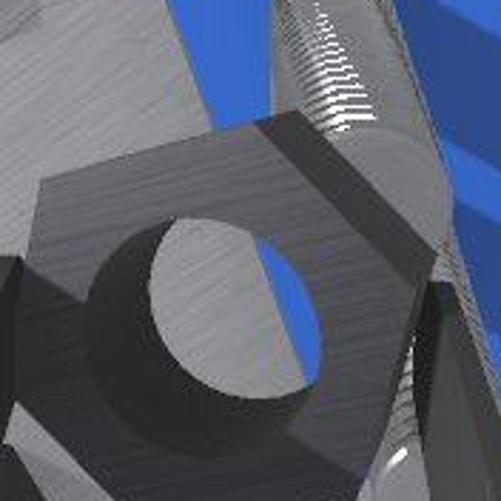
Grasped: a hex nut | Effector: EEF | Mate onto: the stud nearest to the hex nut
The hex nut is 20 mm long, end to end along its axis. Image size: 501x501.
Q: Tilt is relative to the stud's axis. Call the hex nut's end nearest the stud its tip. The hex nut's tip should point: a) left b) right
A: a
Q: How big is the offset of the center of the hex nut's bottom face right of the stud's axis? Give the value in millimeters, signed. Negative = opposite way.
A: -14.4
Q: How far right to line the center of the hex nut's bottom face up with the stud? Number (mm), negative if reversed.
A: +14.4
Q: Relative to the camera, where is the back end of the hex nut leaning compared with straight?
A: Toward the camera
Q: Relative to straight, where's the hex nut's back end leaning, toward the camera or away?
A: It's leaning toward the camera.
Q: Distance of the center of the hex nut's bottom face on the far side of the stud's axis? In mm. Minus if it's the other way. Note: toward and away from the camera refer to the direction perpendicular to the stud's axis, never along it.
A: +0.8
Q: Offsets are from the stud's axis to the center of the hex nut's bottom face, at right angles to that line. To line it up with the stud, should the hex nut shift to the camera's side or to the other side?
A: the camera's side
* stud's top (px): [364, 214]
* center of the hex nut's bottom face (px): [251, 296]
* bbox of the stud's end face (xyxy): [279, 134, 448, 288]
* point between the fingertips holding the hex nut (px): [225, 305]
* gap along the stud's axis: 17.7 mm
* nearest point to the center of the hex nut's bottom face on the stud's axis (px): [375, 281]
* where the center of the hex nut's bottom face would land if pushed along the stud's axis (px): [252, 228]
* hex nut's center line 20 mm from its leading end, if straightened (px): [249, 394]
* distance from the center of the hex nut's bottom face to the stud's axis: 14.4 mm
